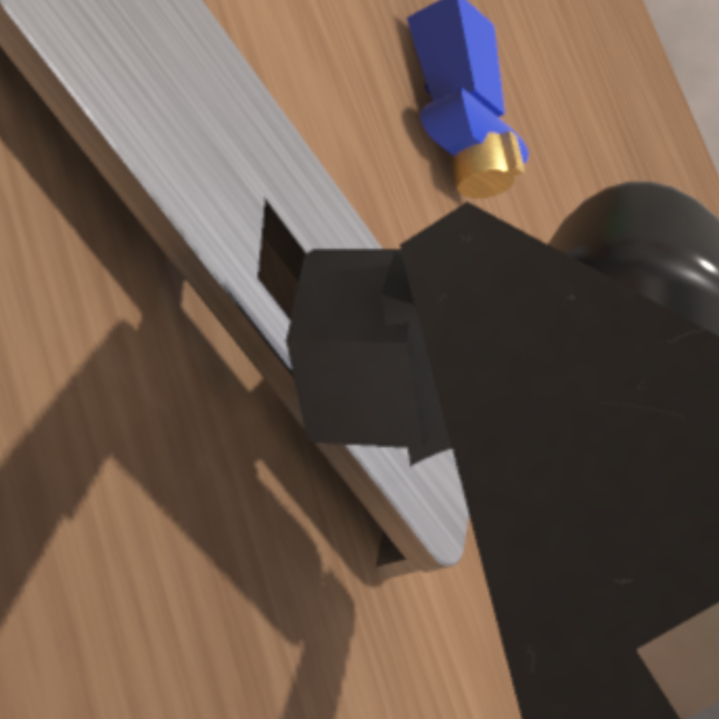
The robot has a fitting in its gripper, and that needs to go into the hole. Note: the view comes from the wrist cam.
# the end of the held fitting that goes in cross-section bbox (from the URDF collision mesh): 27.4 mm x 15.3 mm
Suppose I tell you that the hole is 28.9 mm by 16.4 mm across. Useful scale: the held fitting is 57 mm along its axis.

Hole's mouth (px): (303, 292)
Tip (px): (308, 357)
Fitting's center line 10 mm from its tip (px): (377, 360)
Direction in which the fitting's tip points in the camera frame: [-0.92, 0.02, 0.40]
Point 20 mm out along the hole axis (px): (411, 248)
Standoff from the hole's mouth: 7.0 mm
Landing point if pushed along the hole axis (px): (269, 372)
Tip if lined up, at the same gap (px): (339, 277)
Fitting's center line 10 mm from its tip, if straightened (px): (366, 335)
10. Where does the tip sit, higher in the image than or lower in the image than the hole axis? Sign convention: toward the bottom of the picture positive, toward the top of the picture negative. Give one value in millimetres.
+9.3
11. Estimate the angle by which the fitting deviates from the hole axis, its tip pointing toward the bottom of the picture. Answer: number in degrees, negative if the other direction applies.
-22
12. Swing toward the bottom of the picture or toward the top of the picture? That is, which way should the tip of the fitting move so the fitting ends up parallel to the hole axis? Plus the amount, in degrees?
22° down
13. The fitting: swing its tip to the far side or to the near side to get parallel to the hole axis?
Far side
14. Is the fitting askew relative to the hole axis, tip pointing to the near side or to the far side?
Near side
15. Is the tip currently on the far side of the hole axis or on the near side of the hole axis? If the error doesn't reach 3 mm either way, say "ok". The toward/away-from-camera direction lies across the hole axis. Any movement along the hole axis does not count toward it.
Near side
